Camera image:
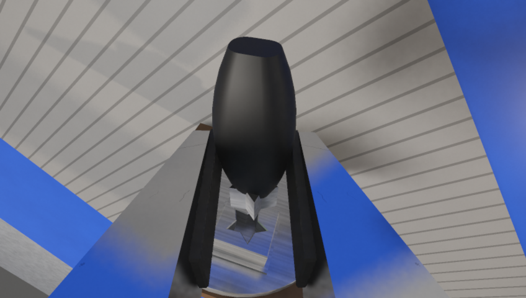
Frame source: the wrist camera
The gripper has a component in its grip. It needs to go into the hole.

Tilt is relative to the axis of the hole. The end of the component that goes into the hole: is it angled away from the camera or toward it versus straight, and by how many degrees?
Away from the camera, 4.0°

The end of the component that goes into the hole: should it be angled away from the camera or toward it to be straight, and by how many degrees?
Toward the camera, 4.0°

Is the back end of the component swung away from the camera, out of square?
No

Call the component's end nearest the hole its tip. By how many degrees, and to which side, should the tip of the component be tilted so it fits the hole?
8.1° to the left

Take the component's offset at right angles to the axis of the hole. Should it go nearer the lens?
No

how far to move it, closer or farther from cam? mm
farther, 9.4 mm

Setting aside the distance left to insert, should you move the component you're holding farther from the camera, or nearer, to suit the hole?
Farther
